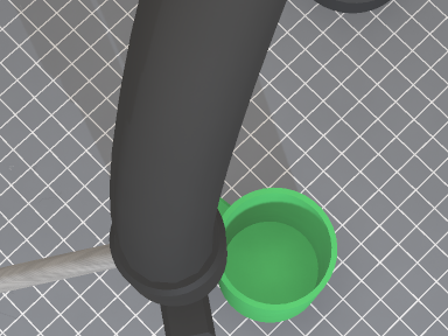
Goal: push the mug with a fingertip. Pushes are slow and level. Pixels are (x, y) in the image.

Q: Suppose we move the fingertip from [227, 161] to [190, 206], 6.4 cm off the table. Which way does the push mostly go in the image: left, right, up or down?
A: down

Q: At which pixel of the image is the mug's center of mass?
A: [264, 255]

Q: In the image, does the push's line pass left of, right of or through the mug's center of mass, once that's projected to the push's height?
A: Left of it

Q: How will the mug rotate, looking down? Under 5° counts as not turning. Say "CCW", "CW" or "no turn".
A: CCW
